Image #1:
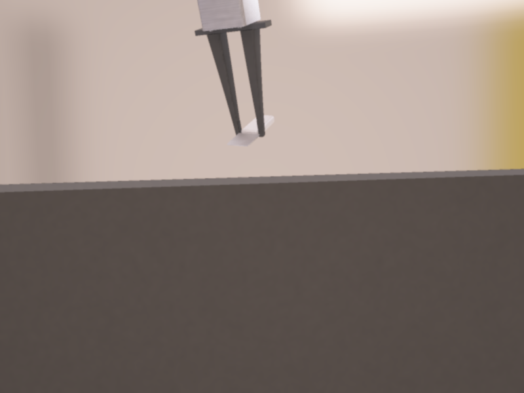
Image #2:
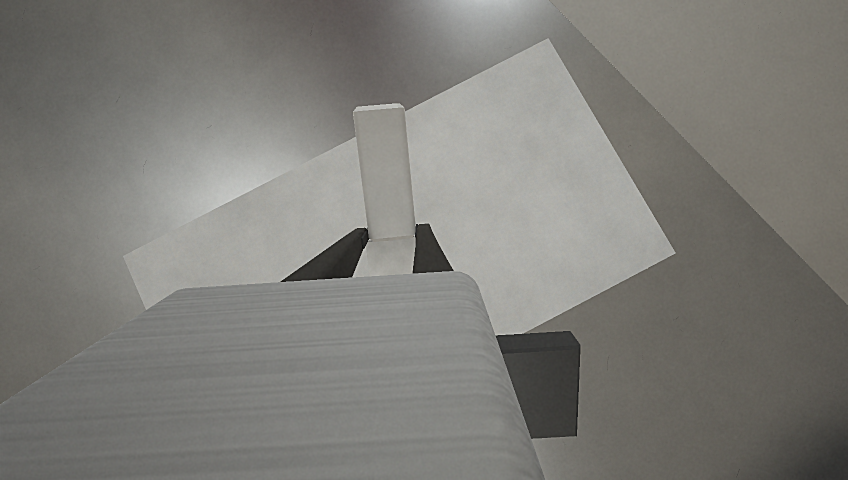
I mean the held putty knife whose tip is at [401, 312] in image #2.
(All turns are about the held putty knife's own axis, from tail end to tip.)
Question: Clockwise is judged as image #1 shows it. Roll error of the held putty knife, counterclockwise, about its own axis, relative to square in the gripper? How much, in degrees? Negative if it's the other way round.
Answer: -5.6
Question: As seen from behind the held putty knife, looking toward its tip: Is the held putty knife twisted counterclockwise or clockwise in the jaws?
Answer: Counterclockwise
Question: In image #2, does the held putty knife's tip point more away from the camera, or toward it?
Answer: Away
